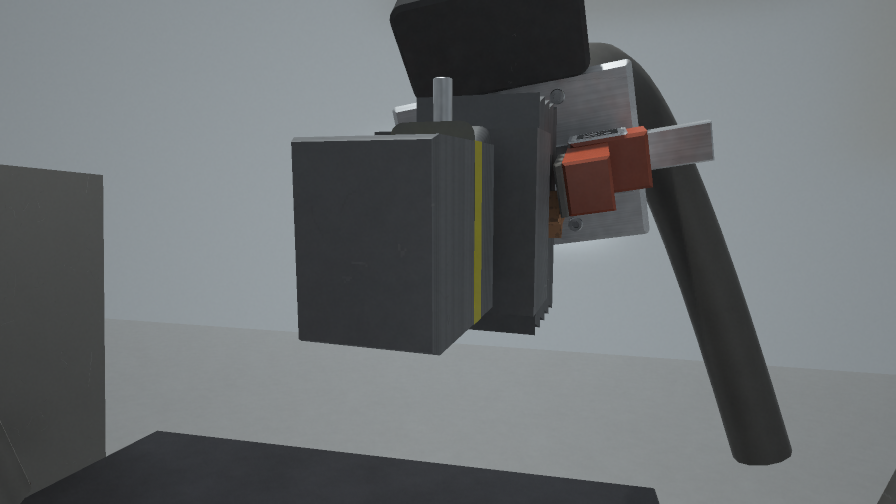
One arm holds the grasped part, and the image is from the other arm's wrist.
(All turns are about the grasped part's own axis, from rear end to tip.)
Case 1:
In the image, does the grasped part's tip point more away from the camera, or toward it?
toward
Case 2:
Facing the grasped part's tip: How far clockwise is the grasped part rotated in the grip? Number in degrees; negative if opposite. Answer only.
9
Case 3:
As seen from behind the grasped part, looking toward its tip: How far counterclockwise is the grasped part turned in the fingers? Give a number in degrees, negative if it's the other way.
9
